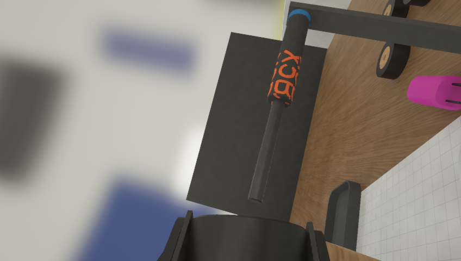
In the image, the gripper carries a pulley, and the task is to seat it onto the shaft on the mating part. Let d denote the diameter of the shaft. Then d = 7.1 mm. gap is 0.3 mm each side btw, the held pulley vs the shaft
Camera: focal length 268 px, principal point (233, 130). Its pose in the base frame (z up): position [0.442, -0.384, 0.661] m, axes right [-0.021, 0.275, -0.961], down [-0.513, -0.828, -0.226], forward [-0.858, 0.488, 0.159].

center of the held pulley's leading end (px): (248, 225)
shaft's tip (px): (254, 201)
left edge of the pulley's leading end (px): (192, 219)
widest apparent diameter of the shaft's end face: 13 px
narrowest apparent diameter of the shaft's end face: 3 px
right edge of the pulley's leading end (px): (305, 231)
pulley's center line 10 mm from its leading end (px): (246, 249)
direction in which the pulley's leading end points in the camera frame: [0.10, -0.89, 0.45]
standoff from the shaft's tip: 12.0 mm
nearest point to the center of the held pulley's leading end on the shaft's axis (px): (248, 226)
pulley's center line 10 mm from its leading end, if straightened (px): (242, 248)
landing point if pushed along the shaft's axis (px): (254, 199)

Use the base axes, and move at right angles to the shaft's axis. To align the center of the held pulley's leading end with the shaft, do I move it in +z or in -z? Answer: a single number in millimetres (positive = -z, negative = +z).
0.2

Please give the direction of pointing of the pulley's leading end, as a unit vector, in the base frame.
[0.06, 0.98, 0.18]

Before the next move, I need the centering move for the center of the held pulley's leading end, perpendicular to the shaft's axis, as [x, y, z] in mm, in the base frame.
[-3.7, 0.3, -0.2]

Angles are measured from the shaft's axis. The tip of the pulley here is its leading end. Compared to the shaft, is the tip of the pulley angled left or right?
Left.

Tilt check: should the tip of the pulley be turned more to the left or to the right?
right

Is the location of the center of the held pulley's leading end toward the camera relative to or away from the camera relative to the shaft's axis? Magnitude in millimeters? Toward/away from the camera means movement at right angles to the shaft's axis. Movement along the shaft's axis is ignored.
Hard to tell from this view: probably between 6.0 mm toward and 4.0 mm away. A closer look or another angle would help.

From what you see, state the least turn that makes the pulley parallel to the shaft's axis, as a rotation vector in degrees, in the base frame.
[-10, 1, -1]
